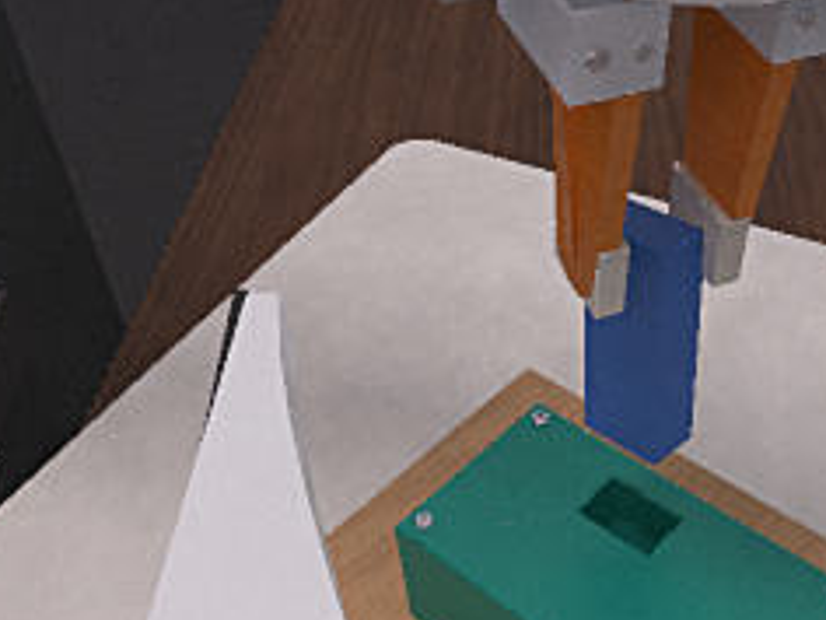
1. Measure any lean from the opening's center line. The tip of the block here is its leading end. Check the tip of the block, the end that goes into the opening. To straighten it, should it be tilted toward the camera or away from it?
Away from it

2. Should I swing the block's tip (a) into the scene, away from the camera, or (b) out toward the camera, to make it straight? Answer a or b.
a

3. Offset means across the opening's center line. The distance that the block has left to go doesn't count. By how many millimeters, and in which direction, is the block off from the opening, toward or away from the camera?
2 mm away from the camera

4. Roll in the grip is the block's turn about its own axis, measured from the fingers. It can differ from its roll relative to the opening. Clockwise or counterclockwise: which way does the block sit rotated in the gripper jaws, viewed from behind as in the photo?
Counterclockwise
